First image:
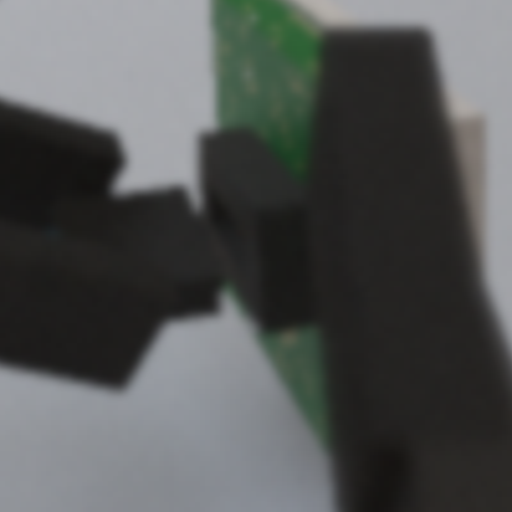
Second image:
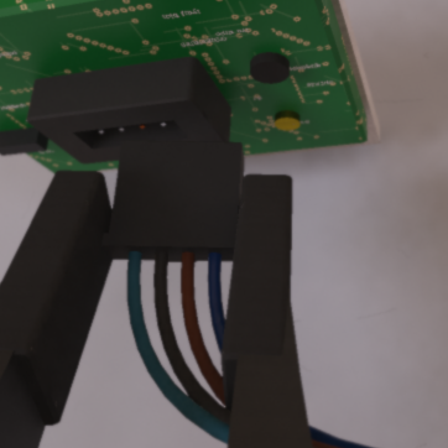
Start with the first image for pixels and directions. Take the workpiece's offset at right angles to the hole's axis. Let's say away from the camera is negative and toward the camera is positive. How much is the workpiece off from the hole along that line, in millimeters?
+13 mm

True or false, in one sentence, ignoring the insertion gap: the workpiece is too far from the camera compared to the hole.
False, it is not too far from the camera.

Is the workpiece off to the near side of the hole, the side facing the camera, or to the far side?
near

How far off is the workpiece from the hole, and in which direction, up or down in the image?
2 mm down
